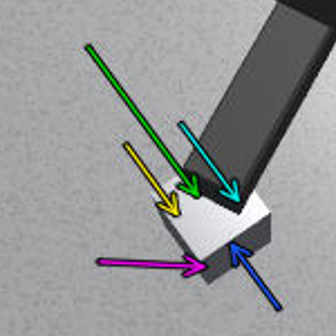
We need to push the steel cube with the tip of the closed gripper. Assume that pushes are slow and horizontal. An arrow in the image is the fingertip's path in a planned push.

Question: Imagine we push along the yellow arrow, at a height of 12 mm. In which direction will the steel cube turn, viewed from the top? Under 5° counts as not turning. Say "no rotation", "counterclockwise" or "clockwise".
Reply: counterclockwise

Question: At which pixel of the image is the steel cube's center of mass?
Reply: (214, 219)

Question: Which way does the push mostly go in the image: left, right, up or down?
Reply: down

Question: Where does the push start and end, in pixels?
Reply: From (126, 145) to (176, 214)
